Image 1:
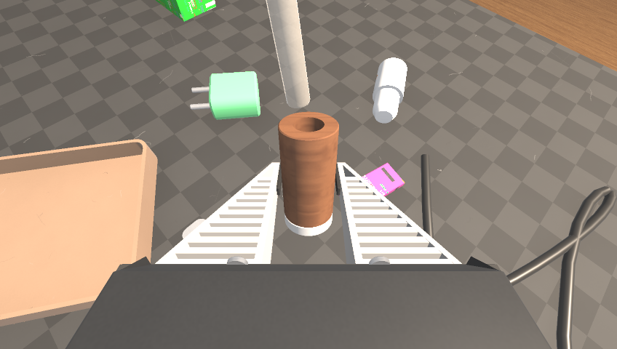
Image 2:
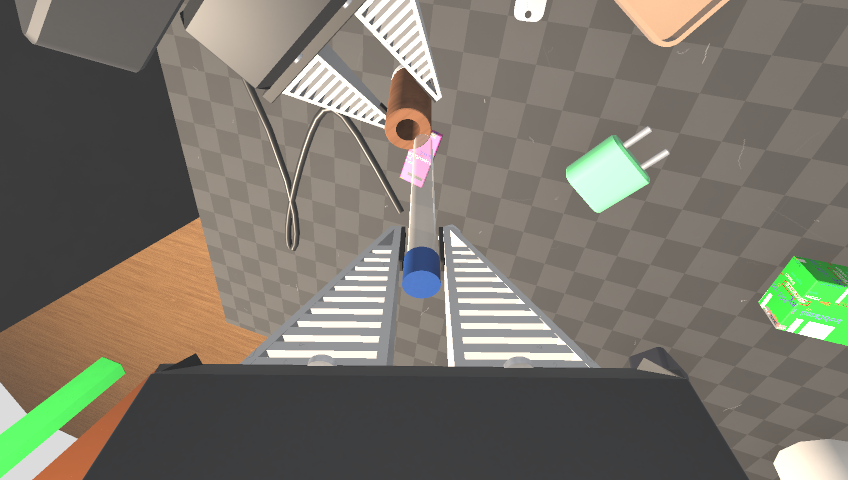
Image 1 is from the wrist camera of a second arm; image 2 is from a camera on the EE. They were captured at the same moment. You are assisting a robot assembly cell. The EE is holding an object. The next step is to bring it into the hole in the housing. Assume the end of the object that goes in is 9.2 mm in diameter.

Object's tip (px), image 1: [298, 102]
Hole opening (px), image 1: [308, 124]
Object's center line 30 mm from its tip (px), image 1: [284, 17]
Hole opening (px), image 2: [408, 130]
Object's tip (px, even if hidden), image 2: [423, 141]
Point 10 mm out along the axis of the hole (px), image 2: [407, 141]
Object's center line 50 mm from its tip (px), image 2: [422, 194]
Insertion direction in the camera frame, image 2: [0.01, -0.75, 0.66]
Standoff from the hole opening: 6 mm
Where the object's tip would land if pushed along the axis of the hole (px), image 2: [423, 135]
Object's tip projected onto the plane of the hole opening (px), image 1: [299, 115]
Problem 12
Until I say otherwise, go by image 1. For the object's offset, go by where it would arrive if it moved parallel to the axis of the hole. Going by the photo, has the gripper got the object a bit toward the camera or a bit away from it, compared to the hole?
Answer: A bit away from the camera, 7 mm.
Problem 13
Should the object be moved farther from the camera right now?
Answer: No
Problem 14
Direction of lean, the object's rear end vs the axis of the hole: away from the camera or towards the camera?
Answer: Towards
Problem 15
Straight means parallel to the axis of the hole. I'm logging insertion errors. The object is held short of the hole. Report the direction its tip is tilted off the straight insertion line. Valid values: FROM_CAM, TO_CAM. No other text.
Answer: FROM_CAM
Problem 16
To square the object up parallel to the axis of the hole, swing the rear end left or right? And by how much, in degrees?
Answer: Right, 7°
